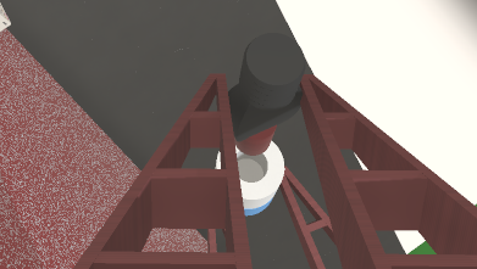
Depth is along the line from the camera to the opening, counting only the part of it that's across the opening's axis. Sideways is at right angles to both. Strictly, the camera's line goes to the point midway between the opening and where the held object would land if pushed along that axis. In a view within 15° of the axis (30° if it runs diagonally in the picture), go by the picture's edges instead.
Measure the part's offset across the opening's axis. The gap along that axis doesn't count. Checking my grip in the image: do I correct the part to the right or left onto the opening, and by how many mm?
Right, 2.2 mm
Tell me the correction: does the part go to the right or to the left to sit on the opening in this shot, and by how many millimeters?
To the right, 2.2 millimeters
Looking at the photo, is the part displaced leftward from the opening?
Yes
